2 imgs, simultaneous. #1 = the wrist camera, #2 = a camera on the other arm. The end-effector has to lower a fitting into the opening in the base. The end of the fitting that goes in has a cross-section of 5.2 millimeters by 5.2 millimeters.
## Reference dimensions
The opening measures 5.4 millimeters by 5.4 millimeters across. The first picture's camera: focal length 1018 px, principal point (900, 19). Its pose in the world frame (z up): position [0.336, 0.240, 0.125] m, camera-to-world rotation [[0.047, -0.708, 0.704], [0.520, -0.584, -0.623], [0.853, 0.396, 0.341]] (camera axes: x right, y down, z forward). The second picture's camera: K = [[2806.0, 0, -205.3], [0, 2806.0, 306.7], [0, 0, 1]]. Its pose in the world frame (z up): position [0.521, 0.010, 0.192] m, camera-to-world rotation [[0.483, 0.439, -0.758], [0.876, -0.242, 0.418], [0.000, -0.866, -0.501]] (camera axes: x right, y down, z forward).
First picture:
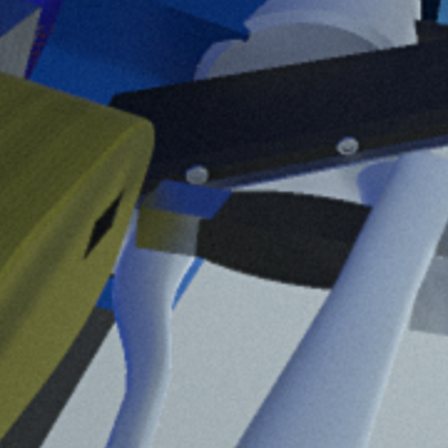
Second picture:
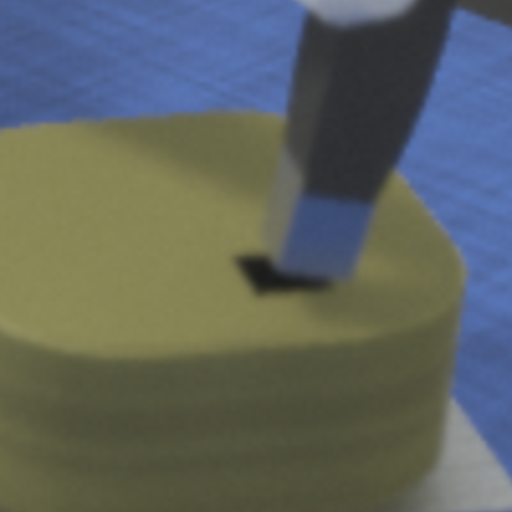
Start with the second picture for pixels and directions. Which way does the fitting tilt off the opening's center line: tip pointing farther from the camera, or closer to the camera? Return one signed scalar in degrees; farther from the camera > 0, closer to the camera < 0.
-4

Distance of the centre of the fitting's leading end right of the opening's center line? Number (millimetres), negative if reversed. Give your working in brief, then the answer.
Tip at (304, 258), opening at (283, 272)
Gap along the axis ≈ 2.7 mm
Pushed straight in, it lands at (300, 293)
Its miss has a component of 19.5 px right
Scale that way ≈ 15.05 px/mm
Offset = 19.5 / 15.05 = 1.3 mm
Final answer: 1.3

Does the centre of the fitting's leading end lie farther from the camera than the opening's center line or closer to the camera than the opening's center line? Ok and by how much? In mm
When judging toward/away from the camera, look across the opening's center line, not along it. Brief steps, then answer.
The second picture: tip at (304, 258), opening at (283, 272)
The first picture: tip at (148, 212), opening at (104, 224)
Let g be the gap along the axis, d the offset away from the second picture's camera, and s the offset to the right in the second picture
s ≈ 1.3 mm
In the second picture it looks 1.1 mm out along the axis: 0.88 g + 0.48 d = 1.1
In the first picture it looks 3.1 mm out along the axis: 0.98 g - 0.17 d - 0.08 s = 3.1
Solving: g = 2.8 mm, d = -2.8 mm
Final answer: closer, 2.8 mm

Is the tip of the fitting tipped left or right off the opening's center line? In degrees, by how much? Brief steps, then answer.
Tip at (304, 258)
10 mm back along its center line: (345, 123)
If it were straight, that would be at (318, 123)
The difference has a component of 27.1 px right
At about 15.7 px/mm, that's 27.1 / 15.7 = 1.7 mm
Its back end leans asin(1.7 / 10) = 10° that way, so its tip points left
Final answer: left, 10°

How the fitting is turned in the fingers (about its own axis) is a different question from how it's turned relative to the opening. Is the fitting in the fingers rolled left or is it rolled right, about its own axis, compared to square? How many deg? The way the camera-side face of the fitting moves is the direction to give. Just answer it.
left, 20°

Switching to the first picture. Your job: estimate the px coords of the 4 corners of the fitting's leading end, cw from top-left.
(163, 179), (158, 218), (134, 247), (138, 206)

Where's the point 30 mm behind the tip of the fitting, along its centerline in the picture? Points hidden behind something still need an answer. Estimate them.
(443, 262)

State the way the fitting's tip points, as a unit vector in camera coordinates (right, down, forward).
[-0.93, -0.24, -0.27]

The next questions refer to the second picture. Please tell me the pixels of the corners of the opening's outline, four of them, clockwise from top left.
(232, 256), (308, 250), (334, 288), (257, 295)

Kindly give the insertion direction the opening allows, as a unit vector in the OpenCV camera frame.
[0.00, 0.87, 0.50]

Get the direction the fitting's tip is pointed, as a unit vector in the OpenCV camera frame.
[-0.18, 0.86, 0.47]

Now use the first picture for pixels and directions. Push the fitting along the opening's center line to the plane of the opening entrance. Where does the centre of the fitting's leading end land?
(120, 204)

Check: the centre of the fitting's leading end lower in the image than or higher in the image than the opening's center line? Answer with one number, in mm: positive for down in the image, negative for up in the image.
-2.3
